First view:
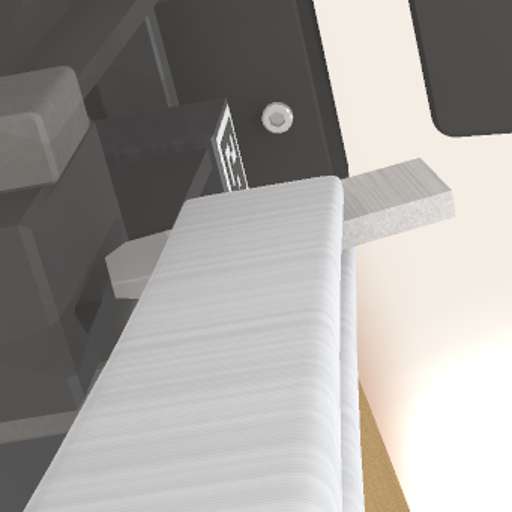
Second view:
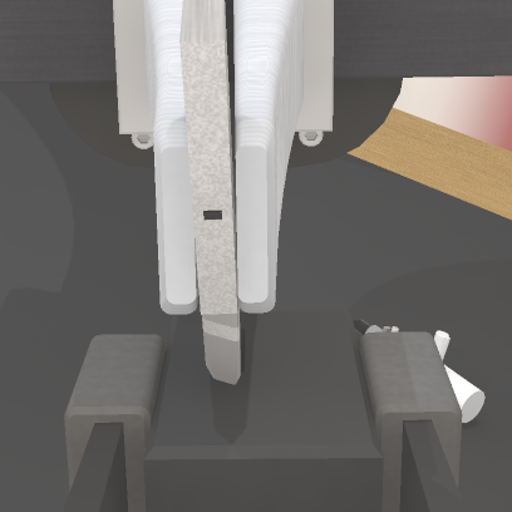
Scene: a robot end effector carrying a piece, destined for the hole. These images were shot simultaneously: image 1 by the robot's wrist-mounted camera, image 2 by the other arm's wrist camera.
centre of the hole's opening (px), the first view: (90, 301)
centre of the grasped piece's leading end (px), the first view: (110, 279)
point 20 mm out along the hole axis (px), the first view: (290, 268)
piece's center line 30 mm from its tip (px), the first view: (390, 199)
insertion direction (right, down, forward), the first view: [-0.98, 0.17, 0.08]
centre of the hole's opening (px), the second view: (226, 349)
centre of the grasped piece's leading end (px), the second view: (224, 359)
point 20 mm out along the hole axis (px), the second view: (222, 151)
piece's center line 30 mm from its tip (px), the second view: (207, 74)
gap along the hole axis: 1 mm
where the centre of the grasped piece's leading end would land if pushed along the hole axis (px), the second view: (224, 370)
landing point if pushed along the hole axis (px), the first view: (100, 281)
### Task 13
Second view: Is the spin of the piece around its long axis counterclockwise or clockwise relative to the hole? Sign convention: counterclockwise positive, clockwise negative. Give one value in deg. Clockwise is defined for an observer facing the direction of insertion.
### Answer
1.4
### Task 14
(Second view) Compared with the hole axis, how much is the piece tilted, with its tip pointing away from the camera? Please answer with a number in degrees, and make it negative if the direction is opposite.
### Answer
17.9
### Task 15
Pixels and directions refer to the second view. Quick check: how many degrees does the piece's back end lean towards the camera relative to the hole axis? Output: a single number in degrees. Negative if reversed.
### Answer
17.9
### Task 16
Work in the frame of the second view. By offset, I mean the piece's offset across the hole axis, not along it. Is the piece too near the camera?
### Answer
Yes
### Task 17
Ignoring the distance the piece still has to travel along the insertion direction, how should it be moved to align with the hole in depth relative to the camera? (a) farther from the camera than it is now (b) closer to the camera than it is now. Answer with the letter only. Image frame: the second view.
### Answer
a
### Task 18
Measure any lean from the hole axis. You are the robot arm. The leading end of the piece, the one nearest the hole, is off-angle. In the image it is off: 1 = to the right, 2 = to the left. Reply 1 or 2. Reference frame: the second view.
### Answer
1
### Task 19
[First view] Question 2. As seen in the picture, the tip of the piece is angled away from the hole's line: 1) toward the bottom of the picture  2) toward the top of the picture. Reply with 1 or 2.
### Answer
1
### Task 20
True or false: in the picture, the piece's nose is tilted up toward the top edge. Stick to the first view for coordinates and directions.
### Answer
False
